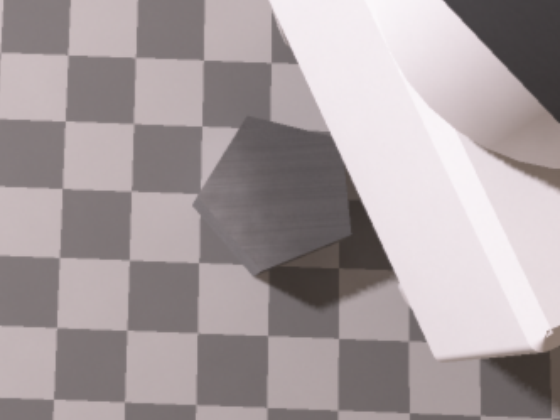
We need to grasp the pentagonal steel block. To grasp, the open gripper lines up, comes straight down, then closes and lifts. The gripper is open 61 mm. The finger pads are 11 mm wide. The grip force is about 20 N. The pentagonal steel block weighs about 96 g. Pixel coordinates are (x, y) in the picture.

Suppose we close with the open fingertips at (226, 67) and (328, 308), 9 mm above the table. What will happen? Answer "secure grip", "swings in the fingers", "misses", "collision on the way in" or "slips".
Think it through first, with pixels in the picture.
Way in: clear.
The fingers overlap it by 6 mm from their tips.
Width at the pads: 33 mm
Once gripped, the pads press on it head-on.
Weight: about 96 g
Center of mass: (275, 195), 1 mm horizontally from the middle of where it's gripped
The pads can hold that.
Answer: secure grip
